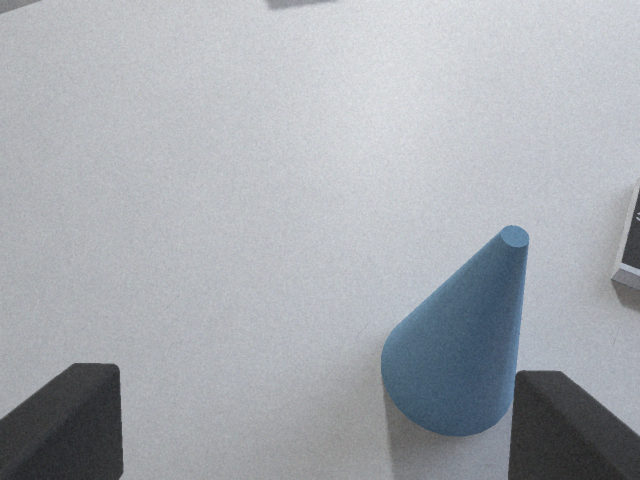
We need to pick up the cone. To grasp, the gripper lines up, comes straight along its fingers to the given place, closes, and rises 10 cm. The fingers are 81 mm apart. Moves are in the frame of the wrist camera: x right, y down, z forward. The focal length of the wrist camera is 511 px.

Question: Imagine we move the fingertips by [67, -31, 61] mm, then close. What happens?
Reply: The fingers miss it, and close on air.

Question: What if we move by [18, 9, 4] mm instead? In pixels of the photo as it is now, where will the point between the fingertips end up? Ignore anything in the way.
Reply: [400, 458]
